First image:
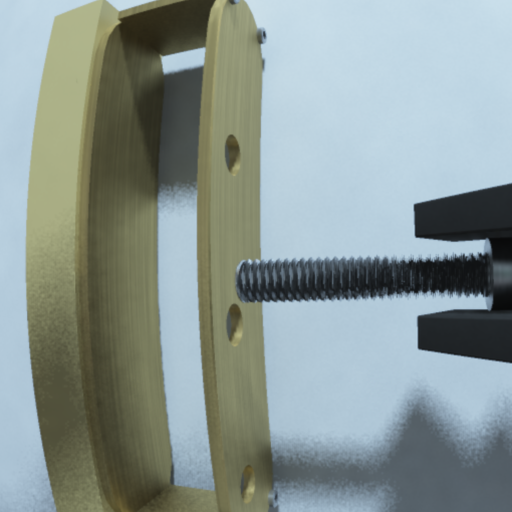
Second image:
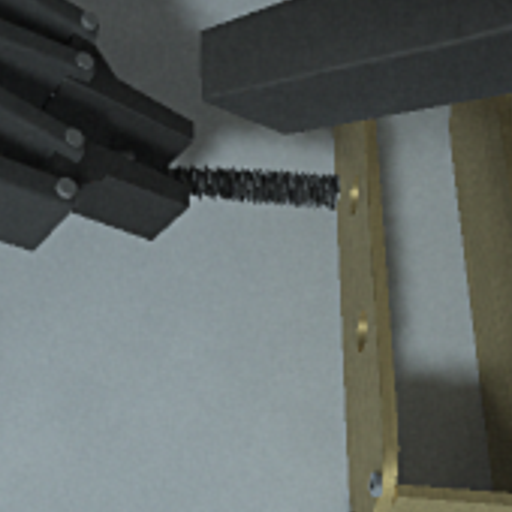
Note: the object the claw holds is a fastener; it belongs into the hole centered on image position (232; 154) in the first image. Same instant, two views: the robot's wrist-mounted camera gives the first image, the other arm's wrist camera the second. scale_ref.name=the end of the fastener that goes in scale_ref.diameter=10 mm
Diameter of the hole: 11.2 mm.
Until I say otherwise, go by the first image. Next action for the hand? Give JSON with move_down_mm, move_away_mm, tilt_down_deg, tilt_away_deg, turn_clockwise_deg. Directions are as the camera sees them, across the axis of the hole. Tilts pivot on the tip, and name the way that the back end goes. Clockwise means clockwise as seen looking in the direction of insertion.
{"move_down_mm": -31.1, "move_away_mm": 19.4, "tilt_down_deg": 0, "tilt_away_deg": 0, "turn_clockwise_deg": 0}
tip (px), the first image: (242, 281)
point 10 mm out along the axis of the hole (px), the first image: (268, 151)
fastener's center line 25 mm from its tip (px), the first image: (351, 278)
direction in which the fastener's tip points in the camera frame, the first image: [-0.99, 0.03, 0.10]
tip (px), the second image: (336, 192)
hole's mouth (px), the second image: (361, 331)
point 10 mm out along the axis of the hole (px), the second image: (323, 328)
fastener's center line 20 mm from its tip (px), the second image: (261, 187)
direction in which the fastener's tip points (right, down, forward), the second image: [1.00, 0.08, -0.03]
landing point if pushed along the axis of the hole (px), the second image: (368, 194)
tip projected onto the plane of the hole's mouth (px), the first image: (209, 282)
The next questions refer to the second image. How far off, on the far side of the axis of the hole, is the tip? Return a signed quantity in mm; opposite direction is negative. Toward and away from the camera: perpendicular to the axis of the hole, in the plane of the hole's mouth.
8.6
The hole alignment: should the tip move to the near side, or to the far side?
near side
